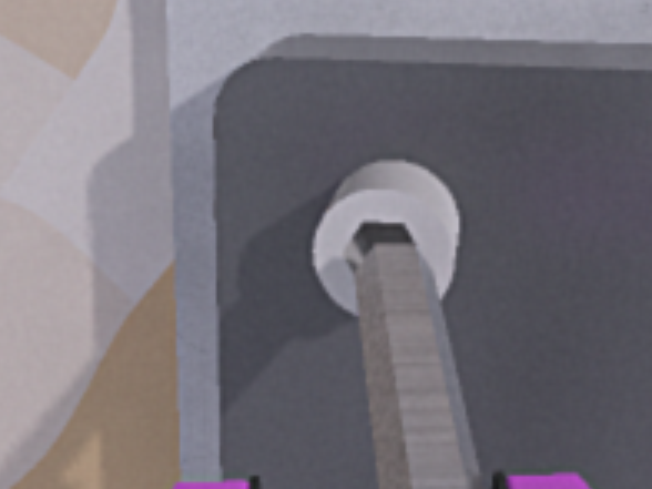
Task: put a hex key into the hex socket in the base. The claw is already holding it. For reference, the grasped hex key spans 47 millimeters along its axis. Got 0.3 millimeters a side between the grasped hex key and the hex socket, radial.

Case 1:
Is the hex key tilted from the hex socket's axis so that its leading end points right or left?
Left

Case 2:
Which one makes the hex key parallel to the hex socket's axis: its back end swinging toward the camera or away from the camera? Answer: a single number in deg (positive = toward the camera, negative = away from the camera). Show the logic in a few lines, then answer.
Leading end at (393, 269)
20 mm back along its center line: (415, 399)
If it were straight, that would be at (370, 349)
The difference has a component of 39.3 px away from the camera
At about 9.44 px/mm, that's 39.3 / 9.44 = 4.2 mm
Its back end leans asin(4.2 / 20) = 12° that way, so its leading end points toward the camera
Answer: 12

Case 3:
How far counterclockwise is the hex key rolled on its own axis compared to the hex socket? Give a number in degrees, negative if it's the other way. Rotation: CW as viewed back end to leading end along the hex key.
-1

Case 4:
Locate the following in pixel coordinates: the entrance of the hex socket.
(382, 256)

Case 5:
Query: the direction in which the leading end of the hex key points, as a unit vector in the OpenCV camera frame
[-0.02, -0.47, 0.88]

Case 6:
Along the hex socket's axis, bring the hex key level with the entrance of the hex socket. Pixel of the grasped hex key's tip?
(396, 258)

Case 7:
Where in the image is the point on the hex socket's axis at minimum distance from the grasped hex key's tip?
(379, 267)
